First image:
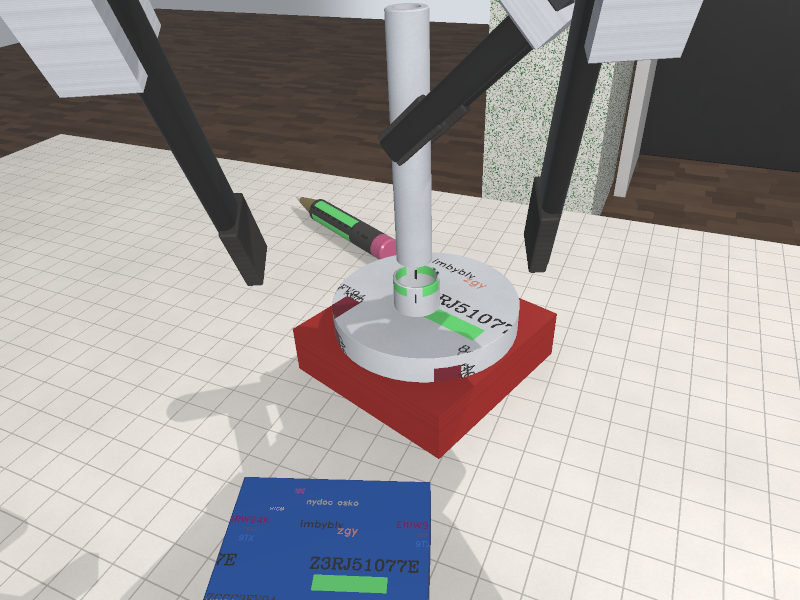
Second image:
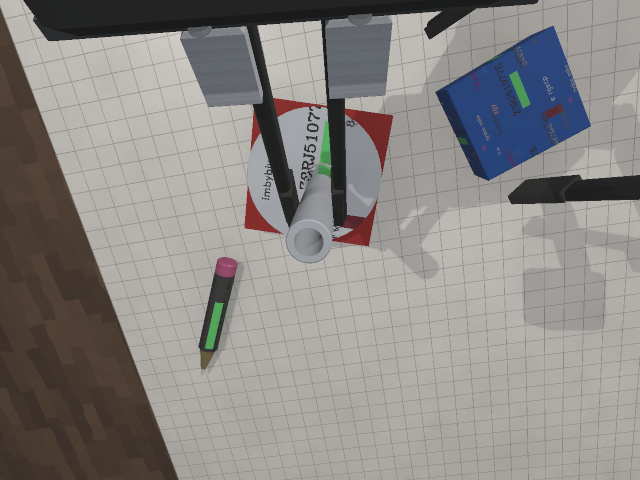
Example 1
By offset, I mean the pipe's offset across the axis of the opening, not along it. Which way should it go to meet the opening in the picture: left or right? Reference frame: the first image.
Right
